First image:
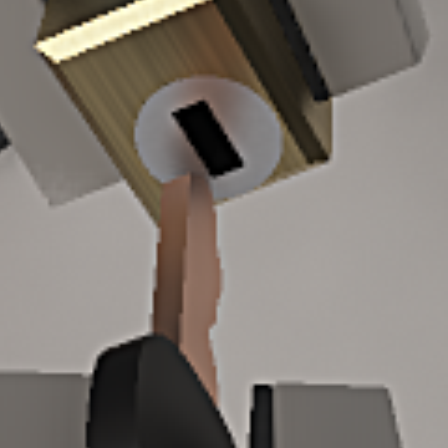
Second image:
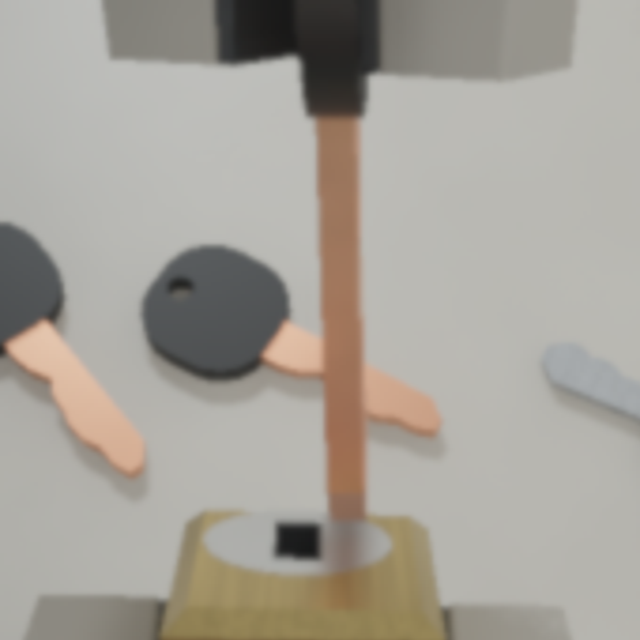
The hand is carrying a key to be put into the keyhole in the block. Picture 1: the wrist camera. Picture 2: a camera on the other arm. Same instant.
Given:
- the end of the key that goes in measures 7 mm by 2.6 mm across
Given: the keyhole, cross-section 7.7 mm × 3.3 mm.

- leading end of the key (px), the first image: x=194, y=189
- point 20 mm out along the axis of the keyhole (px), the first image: x=190, y=280
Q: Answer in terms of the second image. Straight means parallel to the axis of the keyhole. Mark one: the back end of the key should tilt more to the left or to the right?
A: right
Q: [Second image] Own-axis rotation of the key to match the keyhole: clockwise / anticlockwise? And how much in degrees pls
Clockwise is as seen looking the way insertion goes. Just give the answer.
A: anticlockwise, 3.3°
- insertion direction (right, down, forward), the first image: [-0.01, -0.63, 0.77]
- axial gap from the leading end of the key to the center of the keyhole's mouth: 1 mm
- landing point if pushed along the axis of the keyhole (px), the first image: x=194, y=186
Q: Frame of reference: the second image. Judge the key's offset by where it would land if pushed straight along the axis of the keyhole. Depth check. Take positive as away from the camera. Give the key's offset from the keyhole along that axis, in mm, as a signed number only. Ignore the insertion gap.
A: +4
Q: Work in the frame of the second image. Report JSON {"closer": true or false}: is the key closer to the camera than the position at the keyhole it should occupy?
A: {"closer": false}
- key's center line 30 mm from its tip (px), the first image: x=182, y=409
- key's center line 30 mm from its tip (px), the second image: x=337, y=88
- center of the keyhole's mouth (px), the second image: x=298, y=541
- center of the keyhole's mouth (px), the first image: x=208, y=139
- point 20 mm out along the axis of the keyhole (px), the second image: x=305, y=256
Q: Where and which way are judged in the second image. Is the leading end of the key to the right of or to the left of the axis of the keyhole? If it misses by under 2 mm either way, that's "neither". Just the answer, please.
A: right
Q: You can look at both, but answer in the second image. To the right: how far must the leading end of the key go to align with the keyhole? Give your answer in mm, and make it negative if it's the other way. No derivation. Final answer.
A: -3
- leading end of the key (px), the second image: x=348, y=516
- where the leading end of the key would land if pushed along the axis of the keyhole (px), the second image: x=348, y=523
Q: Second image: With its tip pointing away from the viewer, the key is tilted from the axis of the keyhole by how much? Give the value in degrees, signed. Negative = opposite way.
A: 0.3
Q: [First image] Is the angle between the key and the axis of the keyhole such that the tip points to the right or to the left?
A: left
